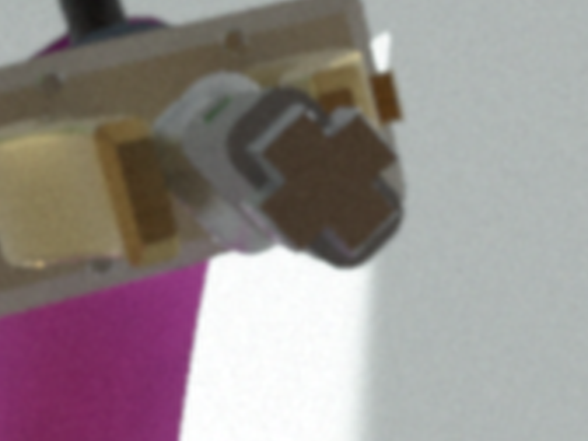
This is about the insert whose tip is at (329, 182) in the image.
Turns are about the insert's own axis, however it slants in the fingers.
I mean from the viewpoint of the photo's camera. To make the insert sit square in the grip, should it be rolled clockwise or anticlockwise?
clockwise
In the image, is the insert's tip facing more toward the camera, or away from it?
toward
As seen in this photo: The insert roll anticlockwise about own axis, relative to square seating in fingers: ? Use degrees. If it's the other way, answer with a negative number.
29
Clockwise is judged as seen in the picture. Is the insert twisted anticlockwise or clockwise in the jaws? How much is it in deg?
anticlockwise, 29°
